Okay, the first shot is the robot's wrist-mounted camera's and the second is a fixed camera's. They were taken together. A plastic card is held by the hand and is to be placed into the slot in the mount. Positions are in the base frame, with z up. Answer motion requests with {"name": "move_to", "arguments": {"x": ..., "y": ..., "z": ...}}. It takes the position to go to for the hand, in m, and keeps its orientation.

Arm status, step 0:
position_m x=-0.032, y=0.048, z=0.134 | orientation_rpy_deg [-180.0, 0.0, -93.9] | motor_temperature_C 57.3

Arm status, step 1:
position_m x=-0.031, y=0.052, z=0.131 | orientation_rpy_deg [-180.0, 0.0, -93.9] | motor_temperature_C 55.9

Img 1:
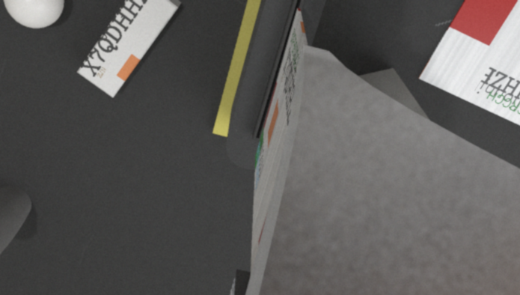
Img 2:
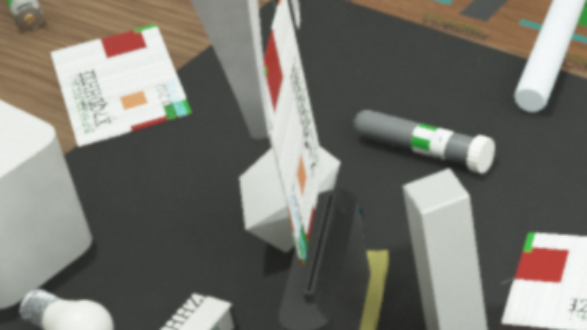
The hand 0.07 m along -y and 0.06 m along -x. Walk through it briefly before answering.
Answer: Now at x=-0.031, y=0.052, z=0.131
Move by x=-0.060, y=-0.070, z=0.000
x: -0.031 - 0.060 = -0.091
y: 0.052 - 0.070 = -0.018
z: 0.131 + 0.000 = 0.131
Final answer: {"name": "move_to", "arguments": {"x": -0.091, "y": -0.018, "z": 0.131}}
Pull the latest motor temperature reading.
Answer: 55.9 C
